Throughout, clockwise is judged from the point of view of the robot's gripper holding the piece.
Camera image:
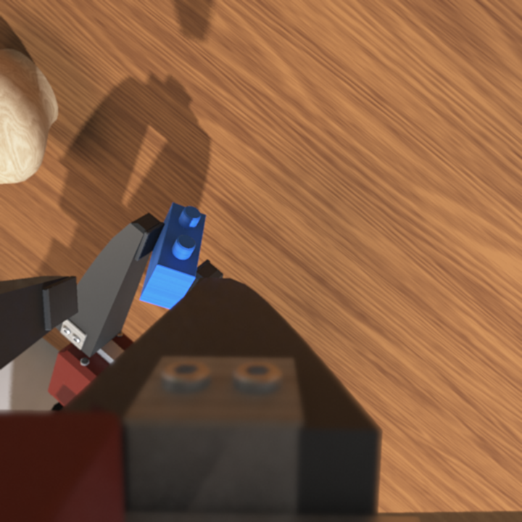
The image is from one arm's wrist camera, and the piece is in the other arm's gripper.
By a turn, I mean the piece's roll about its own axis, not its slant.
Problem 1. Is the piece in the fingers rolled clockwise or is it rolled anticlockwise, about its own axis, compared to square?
clockwise
